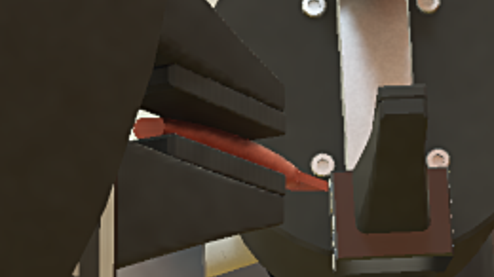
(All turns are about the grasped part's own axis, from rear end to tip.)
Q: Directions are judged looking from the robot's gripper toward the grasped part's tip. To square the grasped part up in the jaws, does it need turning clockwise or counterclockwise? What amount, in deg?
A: 7° counterclockwise
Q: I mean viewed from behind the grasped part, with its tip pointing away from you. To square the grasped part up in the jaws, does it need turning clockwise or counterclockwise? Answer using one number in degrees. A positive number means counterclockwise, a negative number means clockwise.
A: +7
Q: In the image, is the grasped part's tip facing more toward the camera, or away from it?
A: Away
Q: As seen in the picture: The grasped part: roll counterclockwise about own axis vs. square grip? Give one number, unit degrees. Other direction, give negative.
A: -7
